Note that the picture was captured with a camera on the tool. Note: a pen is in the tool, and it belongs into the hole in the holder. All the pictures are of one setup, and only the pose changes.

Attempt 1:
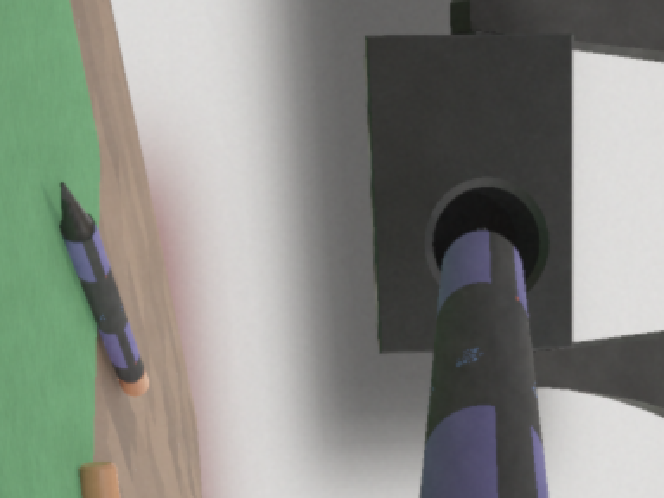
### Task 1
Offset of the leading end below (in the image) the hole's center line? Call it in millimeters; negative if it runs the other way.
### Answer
-2.0

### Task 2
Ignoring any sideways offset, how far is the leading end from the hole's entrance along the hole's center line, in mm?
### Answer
Can't tell exactly when looking along the axis: about 0 to 6 mm. A side view would help.

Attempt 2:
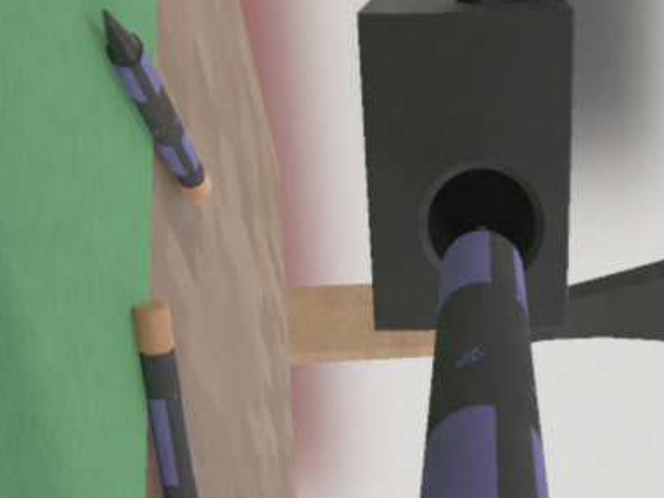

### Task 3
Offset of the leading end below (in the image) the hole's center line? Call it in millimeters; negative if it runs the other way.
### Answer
0.0

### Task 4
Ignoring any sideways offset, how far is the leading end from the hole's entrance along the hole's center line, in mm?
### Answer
Can't tell exactly when looking along the axis: about 0 to 6 mm. A side view would help.
